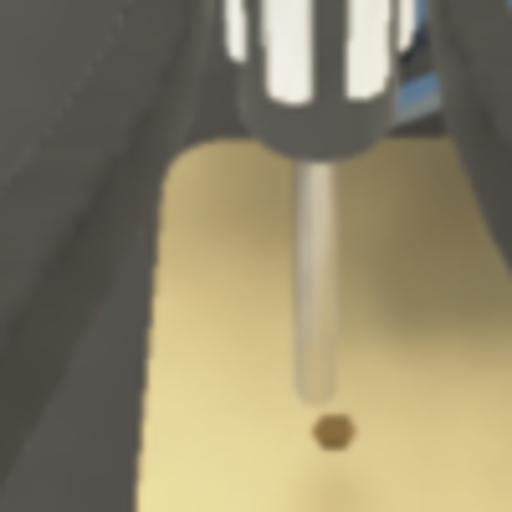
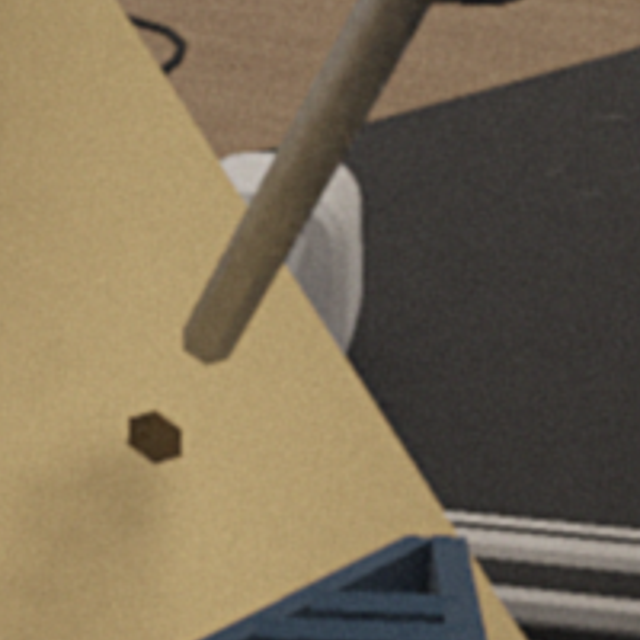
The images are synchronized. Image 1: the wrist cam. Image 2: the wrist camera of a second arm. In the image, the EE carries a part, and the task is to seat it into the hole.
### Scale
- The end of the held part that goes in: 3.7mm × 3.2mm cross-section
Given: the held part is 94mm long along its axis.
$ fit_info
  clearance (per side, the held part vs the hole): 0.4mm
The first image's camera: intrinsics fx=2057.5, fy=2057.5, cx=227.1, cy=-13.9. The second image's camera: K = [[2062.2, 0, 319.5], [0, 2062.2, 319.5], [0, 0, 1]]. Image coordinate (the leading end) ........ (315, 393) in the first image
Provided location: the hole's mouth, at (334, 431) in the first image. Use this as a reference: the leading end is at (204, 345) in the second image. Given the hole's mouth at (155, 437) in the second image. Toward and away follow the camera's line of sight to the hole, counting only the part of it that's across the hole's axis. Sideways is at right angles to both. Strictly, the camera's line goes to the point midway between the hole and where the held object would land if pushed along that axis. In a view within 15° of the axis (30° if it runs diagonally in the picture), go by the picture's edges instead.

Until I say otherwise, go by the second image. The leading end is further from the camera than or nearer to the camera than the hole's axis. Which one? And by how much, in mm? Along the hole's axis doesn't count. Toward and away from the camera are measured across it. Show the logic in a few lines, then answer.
The second image: leading end at (204, 345), hole at (155, 437)
The first image: leading end at (315, 393), hole at (334, 431)
Let g be the gap along the axis, d the offset away from the second image's camera, and s the offset to the right in the second image
s ≈ -0.4 mm
In the second image it looks 6.7 mm out along the axis: 0.65 g + 0.76 d = 6.7
In the first image it looks 3.4 mm out along the axis: 0.57 g - 0.44 d + 0.7 s = 3.4
Solving: g = 8.0 mm, d = 2.0 mm
=> Further, 2.0 mm

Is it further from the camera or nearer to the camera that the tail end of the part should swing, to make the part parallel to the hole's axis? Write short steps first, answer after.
If it were straight, the part would be seen about 43° from end-on
It's seen about 41° from end-on
Its tail end leans 43 - 41 = 2° nearer to the camera, so its leading end points further from the camera
=> Further

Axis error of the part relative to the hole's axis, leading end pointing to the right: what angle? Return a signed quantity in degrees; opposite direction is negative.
2
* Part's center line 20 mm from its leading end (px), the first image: (316, 253)
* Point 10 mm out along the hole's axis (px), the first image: (330, 367)
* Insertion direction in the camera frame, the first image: [0.07, 0.73, 0.68]
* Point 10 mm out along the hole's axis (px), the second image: (208, 350)
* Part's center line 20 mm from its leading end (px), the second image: (314, 147)
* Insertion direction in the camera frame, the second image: [-0.40, 0.59, 0.70]
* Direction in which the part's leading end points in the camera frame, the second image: [-0.36, 0.58, 0.73]
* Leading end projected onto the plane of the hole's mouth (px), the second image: (162, 415)
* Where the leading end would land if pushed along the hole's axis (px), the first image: (319, 444)
